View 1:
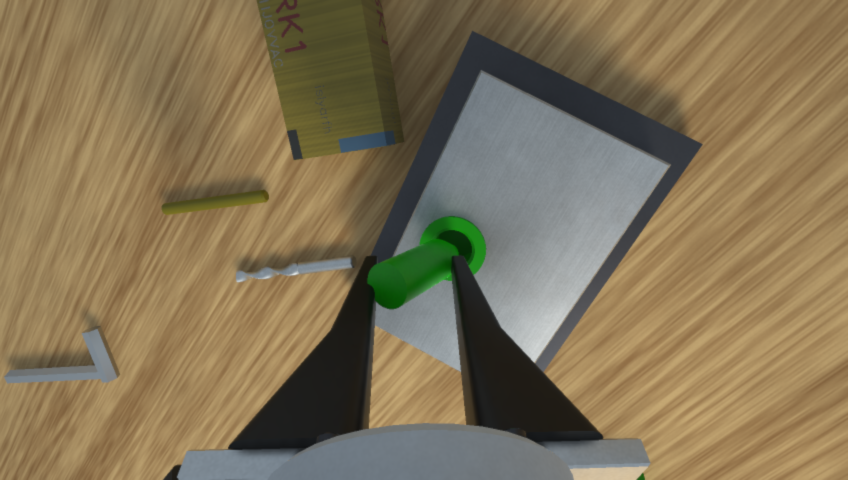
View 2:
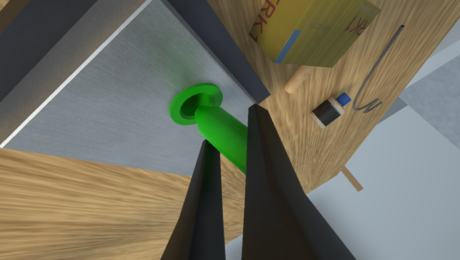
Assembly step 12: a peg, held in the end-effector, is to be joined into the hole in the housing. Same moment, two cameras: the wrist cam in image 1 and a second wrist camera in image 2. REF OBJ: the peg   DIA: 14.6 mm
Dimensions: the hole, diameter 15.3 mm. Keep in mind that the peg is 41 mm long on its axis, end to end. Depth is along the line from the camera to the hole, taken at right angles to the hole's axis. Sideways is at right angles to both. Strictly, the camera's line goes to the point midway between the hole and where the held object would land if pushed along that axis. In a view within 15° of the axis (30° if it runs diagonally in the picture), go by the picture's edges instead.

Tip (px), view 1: (450, 252)
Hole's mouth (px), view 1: (451, 249)
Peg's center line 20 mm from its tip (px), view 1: (422, 267)
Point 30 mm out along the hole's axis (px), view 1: (437, 278)
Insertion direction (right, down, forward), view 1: [0.21, -0.28, 0.94]
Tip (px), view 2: (200, 112)
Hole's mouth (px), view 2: (197, 106)
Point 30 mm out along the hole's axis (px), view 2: (227, 159)
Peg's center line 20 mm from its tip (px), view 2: (228, 134)
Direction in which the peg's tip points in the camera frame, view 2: [-0.63, -0.50, 0.59]
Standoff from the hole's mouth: 3 mm
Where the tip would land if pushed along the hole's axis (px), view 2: (197, 106)
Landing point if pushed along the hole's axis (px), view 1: (452, 249)
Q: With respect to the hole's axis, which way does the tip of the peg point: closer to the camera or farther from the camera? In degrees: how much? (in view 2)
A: 12° farther
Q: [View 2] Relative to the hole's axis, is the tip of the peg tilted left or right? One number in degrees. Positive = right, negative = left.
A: -15
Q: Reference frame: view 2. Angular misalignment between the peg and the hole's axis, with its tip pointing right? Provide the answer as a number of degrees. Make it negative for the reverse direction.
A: -15
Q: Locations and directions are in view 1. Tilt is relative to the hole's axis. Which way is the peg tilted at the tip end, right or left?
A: Right
